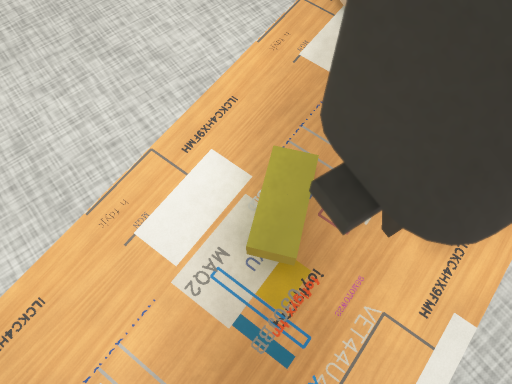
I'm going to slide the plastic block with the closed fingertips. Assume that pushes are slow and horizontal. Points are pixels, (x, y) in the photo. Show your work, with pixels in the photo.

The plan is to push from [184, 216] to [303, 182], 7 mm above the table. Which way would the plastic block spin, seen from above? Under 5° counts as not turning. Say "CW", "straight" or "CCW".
Center of mass: [283, 203]
Looking along the push, its line passes 9 mm left of the center of mass.
Pushing on the left turns it clockwise.
Answer: CW
